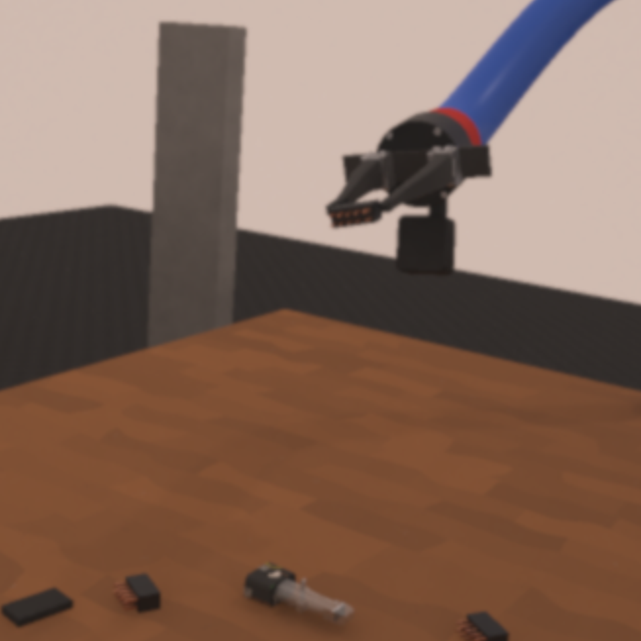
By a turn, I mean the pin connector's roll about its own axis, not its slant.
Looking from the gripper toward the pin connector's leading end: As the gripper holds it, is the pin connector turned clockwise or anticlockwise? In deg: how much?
Clockwise, 5°
